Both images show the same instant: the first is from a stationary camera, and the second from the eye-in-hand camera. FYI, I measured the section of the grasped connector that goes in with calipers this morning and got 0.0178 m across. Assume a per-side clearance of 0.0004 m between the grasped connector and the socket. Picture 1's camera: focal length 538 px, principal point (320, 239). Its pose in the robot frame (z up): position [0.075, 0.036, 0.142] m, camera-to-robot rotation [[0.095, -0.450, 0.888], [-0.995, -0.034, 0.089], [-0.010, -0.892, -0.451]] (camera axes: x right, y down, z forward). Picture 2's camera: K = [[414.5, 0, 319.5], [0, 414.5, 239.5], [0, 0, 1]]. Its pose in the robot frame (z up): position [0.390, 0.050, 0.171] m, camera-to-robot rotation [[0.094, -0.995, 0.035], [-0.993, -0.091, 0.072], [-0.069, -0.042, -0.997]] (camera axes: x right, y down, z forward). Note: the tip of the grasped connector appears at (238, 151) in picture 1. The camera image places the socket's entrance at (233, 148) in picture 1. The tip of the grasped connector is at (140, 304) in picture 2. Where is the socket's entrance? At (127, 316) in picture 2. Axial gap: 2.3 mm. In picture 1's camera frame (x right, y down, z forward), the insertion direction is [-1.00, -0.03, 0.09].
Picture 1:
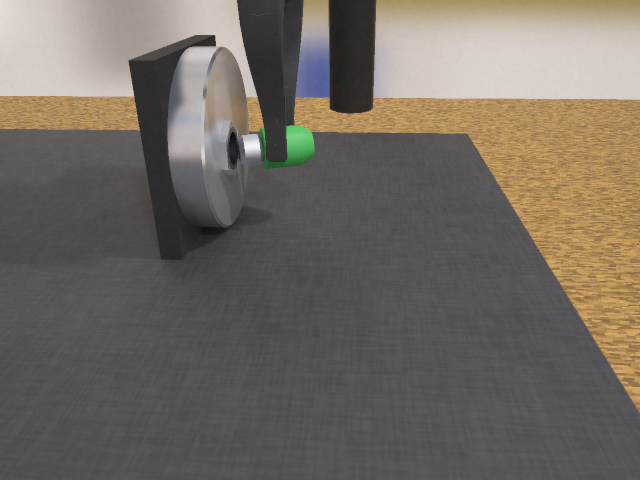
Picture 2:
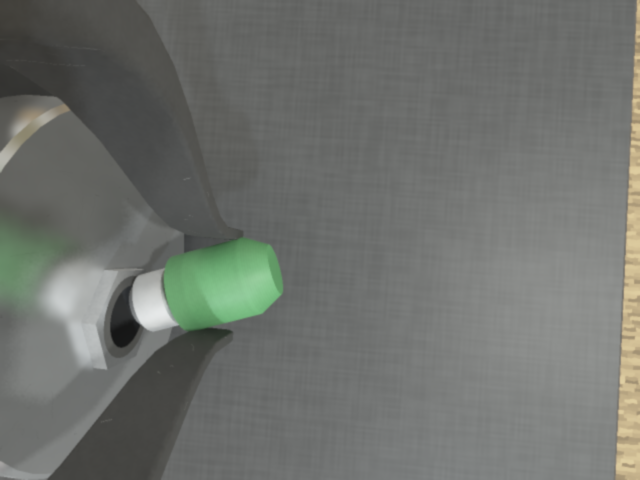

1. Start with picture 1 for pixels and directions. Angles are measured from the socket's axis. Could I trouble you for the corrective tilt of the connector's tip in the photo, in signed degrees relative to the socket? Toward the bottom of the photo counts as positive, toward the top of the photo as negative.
-7°

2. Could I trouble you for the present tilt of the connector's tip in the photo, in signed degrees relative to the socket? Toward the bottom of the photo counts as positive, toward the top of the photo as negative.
+7°

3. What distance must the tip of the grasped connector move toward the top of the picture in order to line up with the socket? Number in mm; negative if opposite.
1.6

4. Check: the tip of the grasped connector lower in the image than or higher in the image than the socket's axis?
Lower

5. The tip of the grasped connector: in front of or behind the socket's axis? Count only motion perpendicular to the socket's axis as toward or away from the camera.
Behind

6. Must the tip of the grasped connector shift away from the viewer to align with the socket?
No

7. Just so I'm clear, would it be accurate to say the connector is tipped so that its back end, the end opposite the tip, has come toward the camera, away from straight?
No
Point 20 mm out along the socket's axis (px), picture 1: (267, 149)
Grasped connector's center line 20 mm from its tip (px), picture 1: (273, 147)
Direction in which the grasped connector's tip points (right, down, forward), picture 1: [-0.97, 0.14, -0.22]
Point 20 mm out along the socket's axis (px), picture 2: (192, 323)
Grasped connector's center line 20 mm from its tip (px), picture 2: (202, 288)
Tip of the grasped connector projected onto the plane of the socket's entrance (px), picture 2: (133, 303)
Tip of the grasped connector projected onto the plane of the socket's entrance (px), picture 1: (234, 151)

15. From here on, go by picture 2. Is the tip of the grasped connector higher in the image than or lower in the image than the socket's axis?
Higher

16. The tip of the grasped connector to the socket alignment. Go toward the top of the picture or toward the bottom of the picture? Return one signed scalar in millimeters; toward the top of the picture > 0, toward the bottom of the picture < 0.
-3.8

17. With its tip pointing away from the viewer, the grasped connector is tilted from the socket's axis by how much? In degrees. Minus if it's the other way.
5

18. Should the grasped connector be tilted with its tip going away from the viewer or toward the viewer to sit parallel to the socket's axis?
Toward
